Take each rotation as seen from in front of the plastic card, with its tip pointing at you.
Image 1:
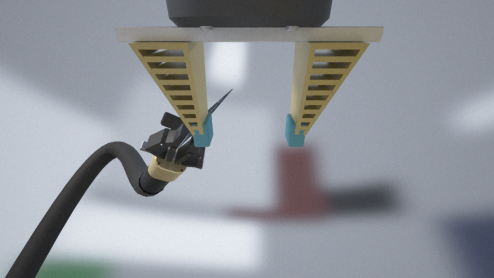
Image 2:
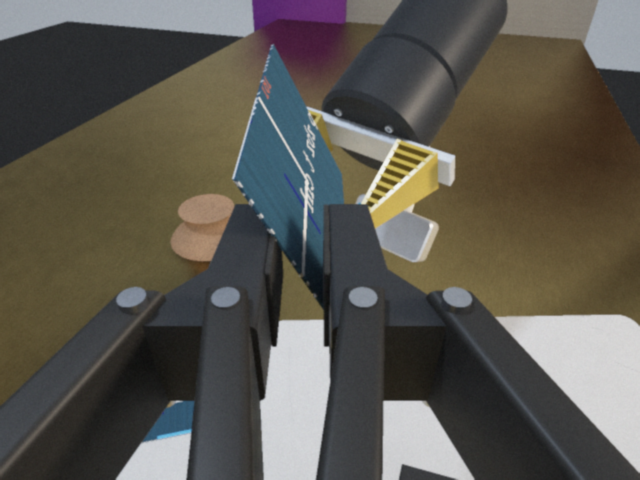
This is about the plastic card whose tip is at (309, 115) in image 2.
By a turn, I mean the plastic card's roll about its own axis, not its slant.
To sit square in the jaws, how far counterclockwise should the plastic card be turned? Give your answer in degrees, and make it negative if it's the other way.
26
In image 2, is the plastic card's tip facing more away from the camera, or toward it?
away
